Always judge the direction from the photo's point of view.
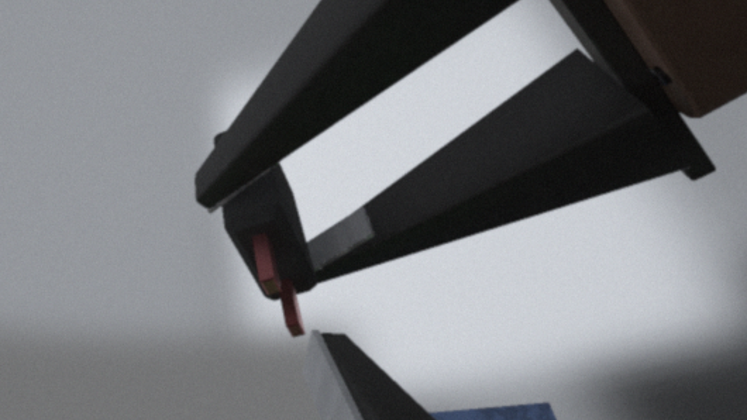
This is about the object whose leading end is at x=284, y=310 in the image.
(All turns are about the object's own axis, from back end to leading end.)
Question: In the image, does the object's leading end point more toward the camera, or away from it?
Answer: Toward
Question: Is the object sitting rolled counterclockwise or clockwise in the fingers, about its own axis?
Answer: Clockwise
